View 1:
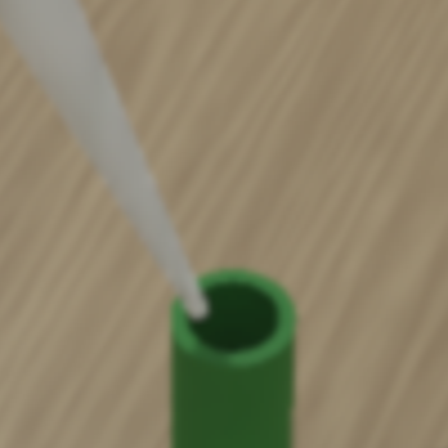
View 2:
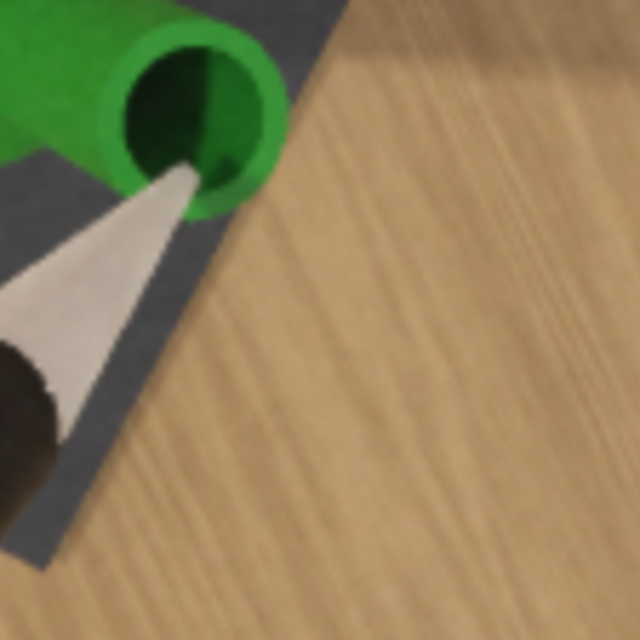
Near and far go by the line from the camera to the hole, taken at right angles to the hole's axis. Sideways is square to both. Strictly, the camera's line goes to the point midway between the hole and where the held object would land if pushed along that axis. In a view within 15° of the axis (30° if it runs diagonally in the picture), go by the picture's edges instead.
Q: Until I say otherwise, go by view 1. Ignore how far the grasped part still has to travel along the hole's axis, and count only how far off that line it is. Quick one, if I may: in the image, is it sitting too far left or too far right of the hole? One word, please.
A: left

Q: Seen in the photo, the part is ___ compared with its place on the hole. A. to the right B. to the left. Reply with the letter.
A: B

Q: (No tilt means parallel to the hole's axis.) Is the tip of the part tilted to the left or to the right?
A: The tip is tilted to the right.

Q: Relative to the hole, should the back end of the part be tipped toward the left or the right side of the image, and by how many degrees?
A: Toward the right side, 26.0 degrees

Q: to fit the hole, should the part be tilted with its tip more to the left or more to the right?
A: left

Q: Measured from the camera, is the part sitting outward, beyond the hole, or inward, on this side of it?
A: Inward

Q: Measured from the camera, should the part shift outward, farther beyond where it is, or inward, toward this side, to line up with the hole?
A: Outward

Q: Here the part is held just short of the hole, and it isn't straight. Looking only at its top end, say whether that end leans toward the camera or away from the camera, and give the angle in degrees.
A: Away from the camera, 24.1°
